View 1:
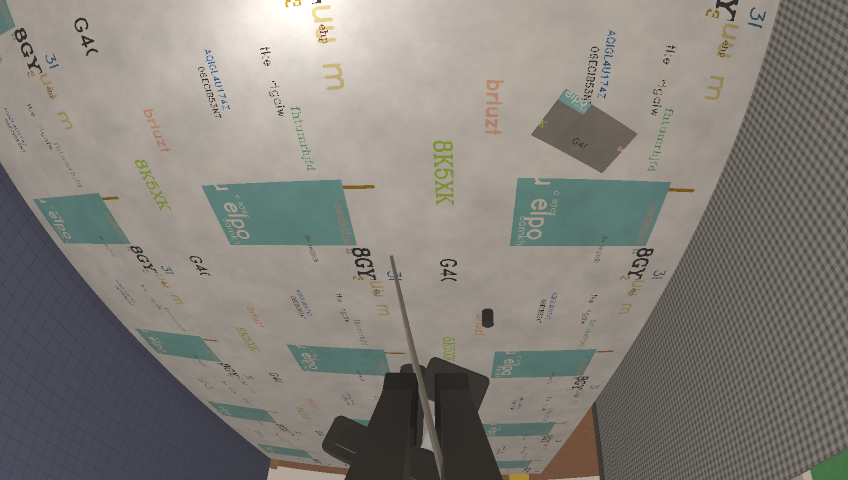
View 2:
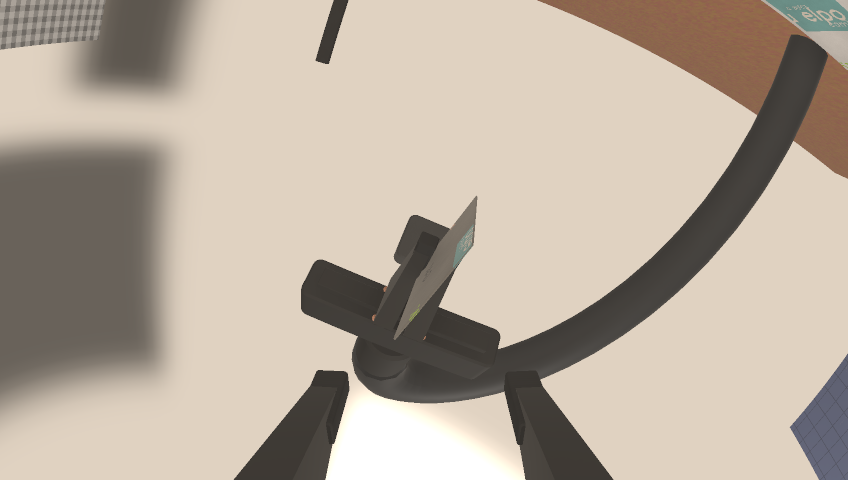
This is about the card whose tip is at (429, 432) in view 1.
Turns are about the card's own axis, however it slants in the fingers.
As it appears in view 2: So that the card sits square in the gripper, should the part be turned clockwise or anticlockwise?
Anticlockwise
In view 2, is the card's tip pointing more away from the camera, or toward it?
Toward
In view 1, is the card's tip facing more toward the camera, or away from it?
Away
